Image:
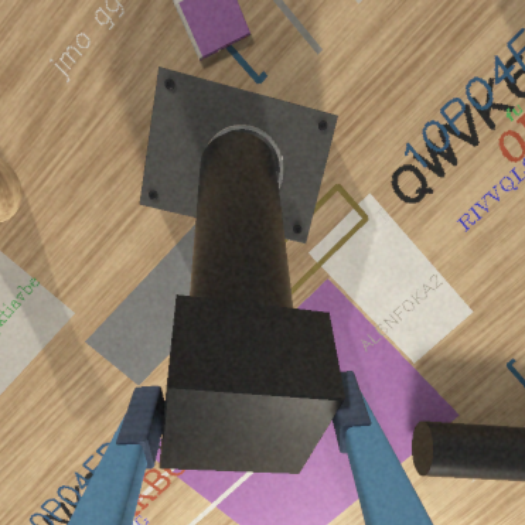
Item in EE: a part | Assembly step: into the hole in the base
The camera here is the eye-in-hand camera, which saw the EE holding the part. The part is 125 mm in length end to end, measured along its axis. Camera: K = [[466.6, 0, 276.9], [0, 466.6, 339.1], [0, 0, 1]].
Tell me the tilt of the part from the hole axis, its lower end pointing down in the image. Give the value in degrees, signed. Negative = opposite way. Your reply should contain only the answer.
-31

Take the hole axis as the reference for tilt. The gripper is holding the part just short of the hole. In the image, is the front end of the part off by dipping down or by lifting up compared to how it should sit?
up

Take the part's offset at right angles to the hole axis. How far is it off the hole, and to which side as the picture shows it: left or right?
2 mm to the left

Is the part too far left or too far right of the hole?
left
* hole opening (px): (242, 169)
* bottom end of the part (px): (238, 169)
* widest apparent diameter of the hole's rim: 79 px
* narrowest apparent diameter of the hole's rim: 74 px
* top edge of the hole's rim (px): (242, 129)
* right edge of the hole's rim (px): (279, 169)
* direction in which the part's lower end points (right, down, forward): [-0.06, -0.76, 0.64]

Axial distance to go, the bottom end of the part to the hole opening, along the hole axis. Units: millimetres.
Can't tell exactly from nearly end-on: probably 4 to 26 mm. A look from the side would help.
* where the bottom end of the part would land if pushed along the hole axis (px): (238, 169)
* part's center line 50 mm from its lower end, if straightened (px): (234, 164)
